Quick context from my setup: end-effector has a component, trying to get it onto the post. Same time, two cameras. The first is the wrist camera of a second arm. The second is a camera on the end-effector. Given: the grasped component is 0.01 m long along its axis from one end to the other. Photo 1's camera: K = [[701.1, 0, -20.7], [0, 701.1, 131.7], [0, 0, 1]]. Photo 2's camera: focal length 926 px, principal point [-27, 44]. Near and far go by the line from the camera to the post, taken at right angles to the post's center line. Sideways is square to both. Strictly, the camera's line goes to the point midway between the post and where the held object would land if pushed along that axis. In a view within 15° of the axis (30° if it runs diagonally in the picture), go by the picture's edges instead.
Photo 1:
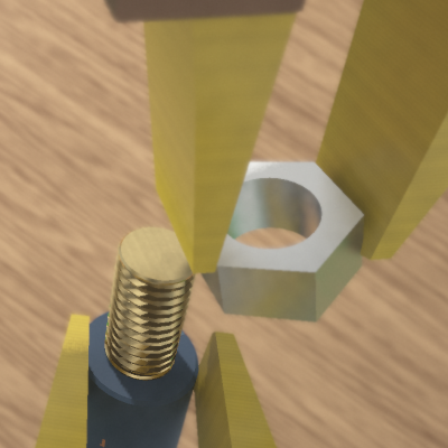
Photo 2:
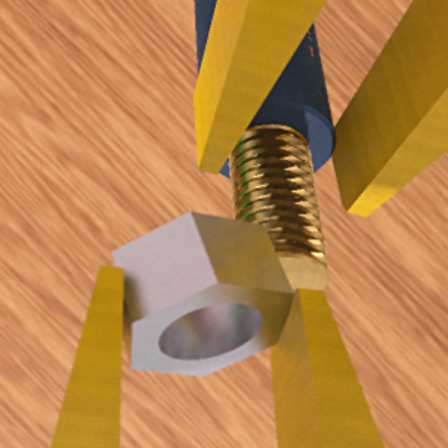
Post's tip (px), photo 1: [158, 252]
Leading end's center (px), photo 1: [271, 262]
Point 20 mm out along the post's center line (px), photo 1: [178, 144]
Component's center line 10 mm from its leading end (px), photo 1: [268, 212]
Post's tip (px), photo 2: [284, 281]
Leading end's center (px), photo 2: [184, 261]
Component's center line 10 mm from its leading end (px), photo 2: [209, 331]
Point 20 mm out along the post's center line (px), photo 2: [301, 427]
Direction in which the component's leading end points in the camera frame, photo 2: [-0.14, -0.67, 0.73]
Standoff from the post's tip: 2.9 mm
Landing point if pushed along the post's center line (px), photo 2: [183, 242]
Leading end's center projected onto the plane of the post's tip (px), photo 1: [267, 276]
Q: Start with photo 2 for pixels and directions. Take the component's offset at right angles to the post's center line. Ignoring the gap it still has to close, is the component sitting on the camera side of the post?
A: Yes
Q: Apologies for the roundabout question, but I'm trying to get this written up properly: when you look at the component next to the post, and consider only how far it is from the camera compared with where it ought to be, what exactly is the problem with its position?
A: It's too close to the camera
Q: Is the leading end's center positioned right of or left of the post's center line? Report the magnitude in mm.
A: Left, 12.4 mm
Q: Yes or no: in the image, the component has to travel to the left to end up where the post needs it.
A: No
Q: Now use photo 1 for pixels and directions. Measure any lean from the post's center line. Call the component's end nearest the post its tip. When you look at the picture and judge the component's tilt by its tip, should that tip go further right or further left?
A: The tip should go further left.
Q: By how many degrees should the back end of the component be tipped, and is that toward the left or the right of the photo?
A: 14.0°, toward the right.
